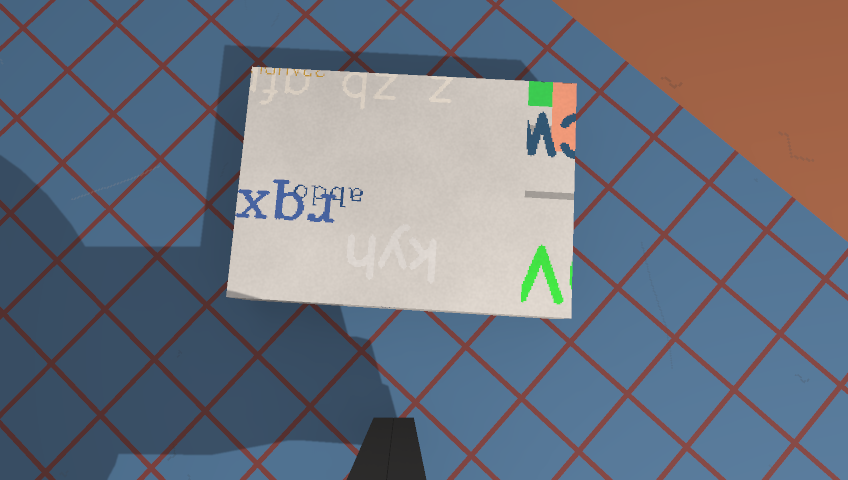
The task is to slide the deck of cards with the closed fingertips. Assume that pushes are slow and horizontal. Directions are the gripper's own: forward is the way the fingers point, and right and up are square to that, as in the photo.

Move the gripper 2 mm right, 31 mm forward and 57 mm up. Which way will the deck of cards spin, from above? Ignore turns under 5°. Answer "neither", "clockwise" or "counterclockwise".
neither
